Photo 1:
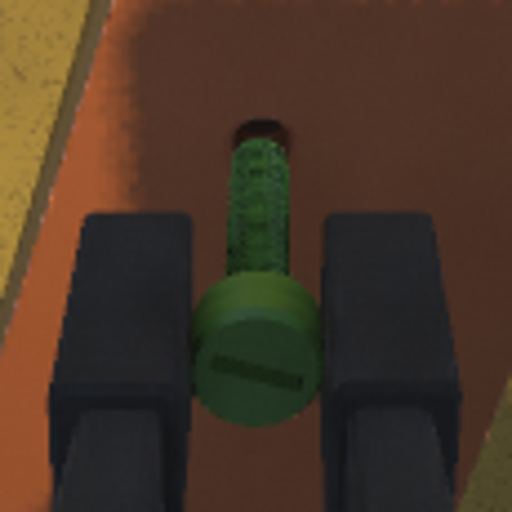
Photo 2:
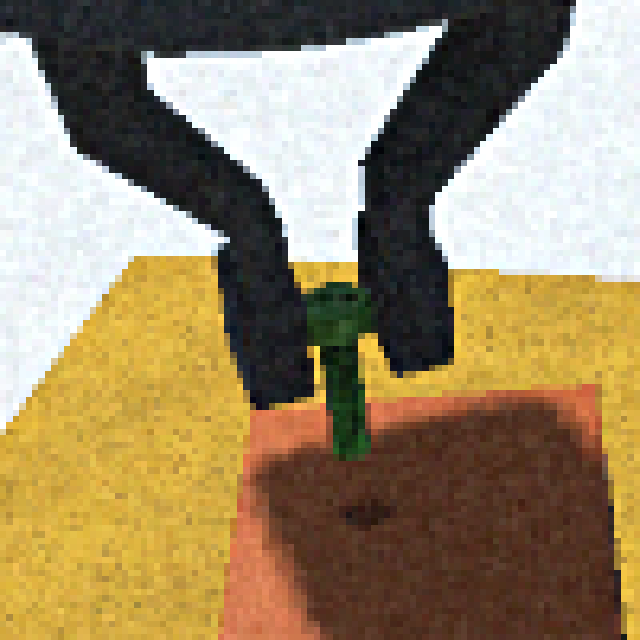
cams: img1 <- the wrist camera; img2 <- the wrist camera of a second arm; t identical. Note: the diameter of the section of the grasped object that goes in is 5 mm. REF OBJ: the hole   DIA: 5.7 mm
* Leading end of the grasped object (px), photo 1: [259, 162]
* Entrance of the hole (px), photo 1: [261, 151]
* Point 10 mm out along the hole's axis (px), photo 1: [260, 226]
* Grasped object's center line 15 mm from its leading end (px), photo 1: [257, 292]
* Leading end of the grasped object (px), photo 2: [352, 449]
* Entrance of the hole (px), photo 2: [367, 509]
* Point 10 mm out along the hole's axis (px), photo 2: [358, 445]
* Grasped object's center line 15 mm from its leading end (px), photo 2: [339, 349]
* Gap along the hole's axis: 7.0 mm
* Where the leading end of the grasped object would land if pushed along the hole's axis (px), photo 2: [358, 494]
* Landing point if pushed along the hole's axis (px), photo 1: [260, 113]
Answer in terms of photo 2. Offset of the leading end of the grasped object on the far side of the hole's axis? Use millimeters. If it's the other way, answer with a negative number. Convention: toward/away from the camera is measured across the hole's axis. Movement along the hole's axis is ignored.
3.7
